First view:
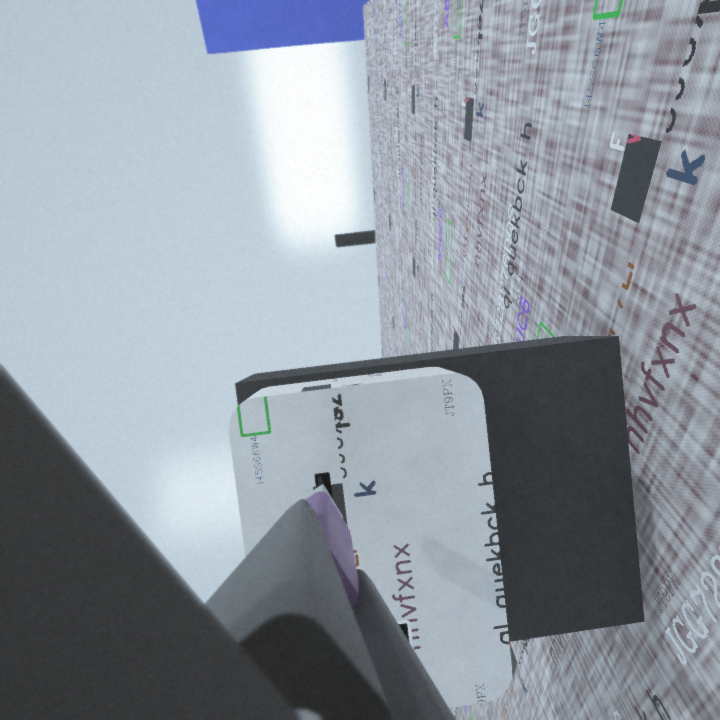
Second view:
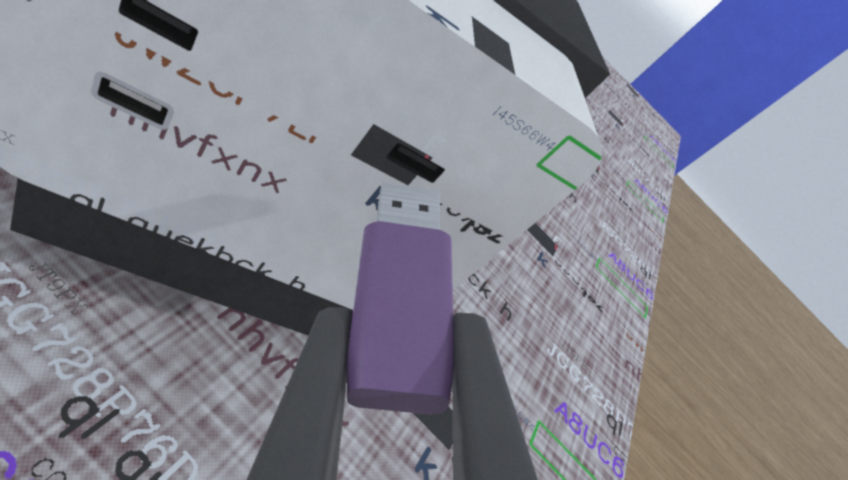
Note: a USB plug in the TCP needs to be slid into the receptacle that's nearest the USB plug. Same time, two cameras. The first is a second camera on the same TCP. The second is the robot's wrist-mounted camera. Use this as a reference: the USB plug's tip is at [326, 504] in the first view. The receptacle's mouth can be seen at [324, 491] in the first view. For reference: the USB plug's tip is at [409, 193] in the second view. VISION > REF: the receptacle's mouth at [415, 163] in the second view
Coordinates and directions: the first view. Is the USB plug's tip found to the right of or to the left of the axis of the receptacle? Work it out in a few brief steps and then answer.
Tip at [326, 504], receptacle at [324, 491]
Gap along the axis ≈ 9.4 mm
Pushed straight in, it lands at [327, 493]
Its miss has a component of 3.2 px right
Scale that way ≈ 3.06 px/mm
Offset = 3.2 / 3.06 = 1.0 mm
So: Right
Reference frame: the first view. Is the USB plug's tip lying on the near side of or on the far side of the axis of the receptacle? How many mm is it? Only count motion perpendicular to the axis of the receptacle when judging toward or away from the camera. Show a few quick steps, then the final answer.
The first view: tip at [326, 504], receptacle at [324, 491]
The second view: tip at [409, 193], receptacle at [415, 163]
Let g be the gap along the axis, d the offset away from the first view's camera, and s the offset to the right in the first view
s ≈ 1.0 mm
In the first view it looks 3.6 mm out along the axis: 0.34 g + 0.94 d - 0.01 s = 3.6
In the second view it looks 6.2 mm out along the axis: 0.62 g - 0.52 d + 0.58 s = 6.2
Solving: g = 9.4 mm, d = 0.4 mm
So: Far side, 0.4 mm
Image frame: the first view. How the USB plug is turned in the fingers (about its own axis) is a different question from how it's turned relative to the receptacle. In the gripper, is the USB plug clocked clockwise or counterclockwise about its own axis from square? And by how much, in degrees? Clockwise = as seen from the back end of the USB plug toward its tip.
Clockwise, 8 degrees
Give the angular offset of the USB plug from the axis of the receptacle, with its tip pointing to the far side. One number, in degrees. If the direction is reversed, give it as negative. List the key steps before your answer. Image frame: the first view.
If it were straight, the USB plug would be seen about 21° from end-on
It's seen about 20° from end-on
Its back end leans 21 - 20 = 1° to the near side, so its tip points to the far side
So: 1
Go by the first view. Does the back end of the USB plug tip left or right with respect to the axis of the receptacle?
Right
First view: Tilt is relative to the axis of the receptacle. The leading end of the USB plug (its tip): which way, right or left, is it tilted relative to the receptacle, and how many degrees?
Left, 2°
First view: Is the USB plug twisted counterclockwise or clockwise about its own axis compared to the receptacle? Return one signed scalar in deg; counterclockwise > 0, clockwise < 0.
24
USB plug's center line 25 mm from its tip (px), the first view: [328, 539]
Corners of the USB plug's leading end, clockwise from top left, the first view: [310, 491], [323, 483], [343, 516], [330, 524]
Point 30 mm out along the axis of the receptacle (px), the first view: [321, 532]
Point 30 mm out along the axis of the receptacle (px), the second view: [411, 270]
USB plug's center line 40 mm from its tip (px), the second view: [399, 373]
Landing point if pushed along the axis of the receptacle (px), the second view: [411, 165]
